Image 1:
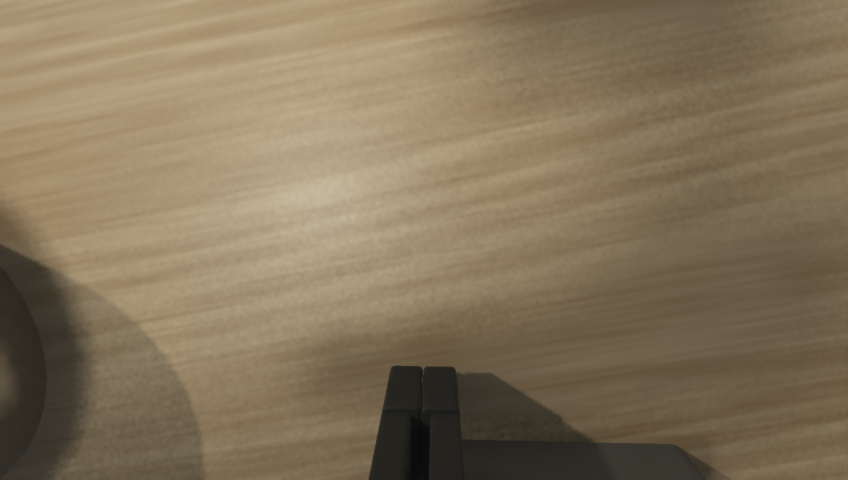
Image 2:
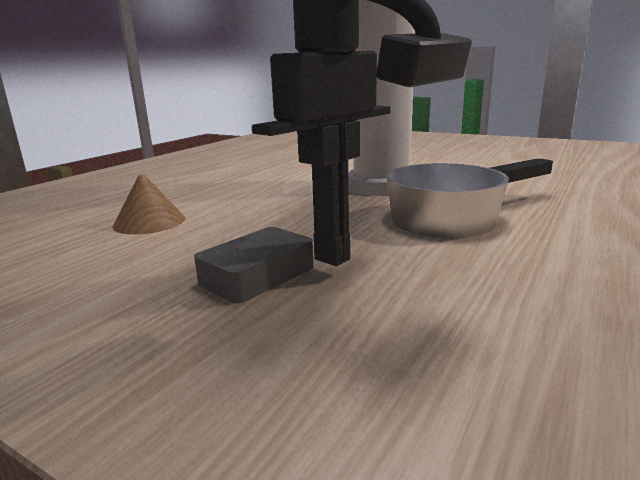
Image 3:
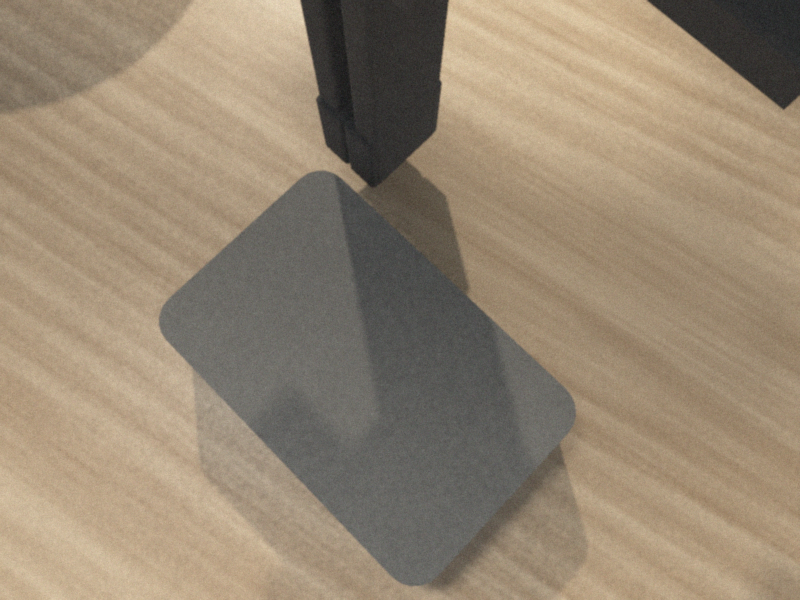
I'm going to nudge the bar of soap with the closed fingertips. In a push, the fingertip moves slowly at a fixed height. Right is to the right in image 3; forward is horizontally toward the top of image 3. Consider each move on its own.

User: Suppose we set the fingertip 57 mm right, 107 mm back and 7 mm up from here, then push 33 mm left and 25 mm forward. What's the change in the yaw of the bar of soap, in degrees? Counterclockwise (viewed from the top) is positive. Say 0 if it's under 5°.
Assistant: 0

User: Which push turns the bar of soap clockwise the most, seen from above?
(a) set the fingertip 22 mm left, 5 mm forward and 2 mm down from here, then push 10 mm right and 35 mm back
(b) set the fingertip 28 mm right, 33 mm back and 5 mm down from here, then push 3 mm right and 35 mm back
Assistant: (b)

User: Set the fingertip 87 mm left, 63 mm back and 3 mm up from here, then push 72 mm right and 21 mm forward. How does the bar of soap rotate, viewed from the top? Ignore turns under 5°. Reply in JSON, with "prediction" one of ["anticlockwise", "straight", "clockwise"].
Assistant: {"prediction": "clockwise"}

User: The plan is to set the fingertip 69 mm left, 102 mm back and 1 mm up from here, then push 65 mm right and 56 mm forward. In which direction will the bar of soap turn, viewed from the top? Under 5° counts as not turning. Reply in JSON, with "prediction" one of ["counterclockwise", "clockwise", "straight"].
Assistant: {"prediction": "clockwise"}

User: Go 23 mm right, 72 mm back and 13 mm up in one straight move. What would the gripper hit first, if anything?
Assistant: The bar of soap

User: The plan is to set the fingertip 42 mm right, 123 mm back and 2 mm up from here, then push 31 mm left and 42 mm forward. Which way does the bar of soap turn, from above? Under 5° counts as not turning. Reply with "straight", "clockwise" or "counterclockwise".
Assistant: straight

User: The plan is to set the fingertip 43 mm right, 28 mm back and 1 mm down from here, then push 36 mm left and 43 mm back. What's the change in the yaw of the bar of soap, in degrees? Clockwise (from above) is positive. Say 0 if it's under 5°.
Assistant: 18

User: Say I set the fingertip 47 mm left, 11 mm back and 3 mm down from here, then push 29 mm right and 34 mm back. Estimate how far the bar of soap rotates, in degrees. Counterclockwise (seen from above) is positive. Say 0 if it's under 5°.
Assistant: 0

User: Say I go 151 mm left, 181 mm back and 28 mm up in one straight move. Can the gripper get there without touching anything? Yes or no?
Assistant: No

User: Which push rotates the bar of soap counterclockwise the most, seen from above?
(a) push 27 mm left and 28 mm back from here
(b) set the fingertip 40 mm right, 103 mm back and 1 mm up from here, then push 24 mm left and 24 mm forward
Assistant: (a)

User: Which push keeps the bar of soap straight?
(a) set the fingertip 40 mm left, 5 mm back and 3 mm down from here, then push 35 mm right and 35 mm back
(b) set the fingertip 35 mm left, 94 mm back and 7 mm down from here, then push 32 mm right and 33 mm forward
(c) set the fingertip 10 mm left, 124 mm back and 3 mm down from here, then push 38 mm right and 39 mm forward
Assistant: (b)

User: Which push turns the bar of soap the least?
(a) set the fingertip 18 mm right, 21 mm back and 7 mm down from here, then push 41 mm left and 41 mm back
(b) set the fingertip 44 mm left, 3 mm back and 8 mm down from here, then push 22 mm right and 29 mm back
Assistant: (b)
